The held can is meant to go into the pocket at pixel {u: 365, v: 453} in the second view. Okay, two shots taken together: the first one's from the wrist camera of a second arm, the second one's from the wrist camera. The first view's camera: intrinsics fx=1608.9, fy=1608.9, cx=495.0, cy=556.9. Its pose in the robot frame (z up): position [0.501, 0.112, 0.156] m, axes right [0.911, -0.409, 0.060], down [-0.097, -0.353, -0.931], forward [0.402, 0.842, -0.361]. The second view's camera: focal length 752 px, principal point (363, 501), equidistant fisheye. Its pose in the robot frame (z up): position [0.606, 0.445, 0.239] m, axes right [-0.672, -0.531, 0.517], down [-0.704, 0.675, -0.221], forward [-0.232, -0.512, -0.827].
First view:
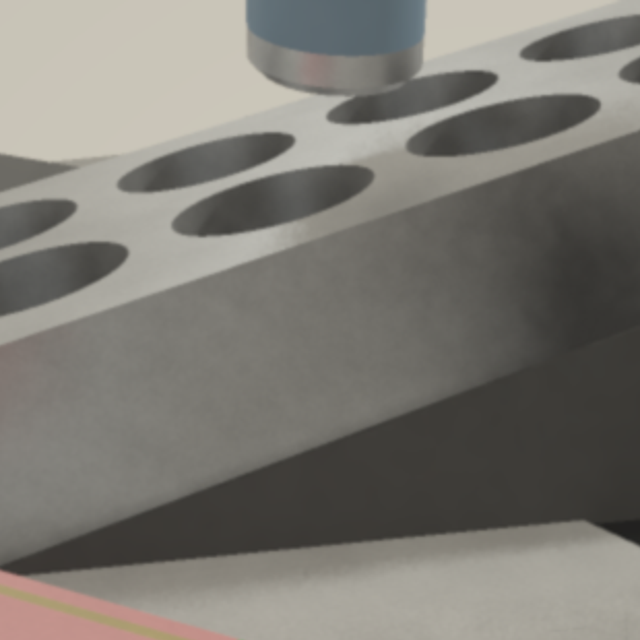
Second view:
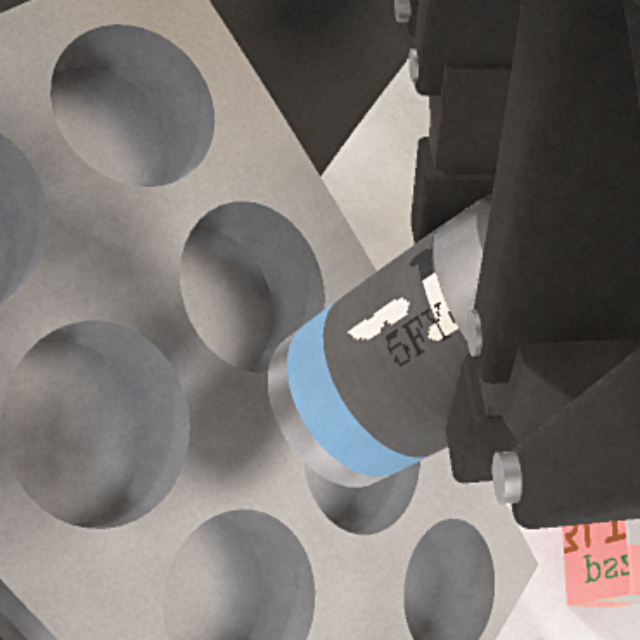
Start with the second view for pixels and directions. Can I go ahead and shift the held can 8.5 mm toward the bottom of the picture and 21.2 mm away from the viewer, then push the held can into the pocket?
No. Swing the held can's back end 18 deg toward the bottom of the picture and 4 deg toward the viewer, pivoting on its leading end. Then make that move, and slide it straight in.
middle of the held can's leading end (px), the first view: (334, 69)
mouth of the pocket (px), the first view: (273, 199)
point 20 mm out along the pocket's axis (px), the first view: (237, 72)
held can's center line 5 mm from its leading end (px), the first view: (335, 39)
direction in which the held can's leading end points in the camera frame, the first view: [-0.09, 0.81, 0.58]
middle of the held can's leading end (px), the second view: (328, 412)
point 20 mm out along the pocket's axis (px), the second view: (440, 448)
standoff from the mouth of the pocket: 13.9 mm
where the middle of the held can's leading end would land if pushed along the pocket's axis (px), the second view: (279, 419)
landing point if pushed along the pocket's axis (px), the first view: (355, 152)

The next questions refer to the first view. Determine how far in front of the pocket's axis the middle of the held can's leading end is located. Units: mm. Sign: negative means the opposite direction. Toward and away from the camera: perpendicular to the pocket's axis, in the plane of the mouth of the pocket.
-17.2

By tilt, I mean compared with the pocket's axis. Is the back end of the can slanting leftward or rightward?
It slants rightward.

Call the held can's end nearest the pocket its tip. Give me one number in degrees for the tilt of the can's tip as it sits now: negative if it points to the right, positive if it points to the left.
+15°

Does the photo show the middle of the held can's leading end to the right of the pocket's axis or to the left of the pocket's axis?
right

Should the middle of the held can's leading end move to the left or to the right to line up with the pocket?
left
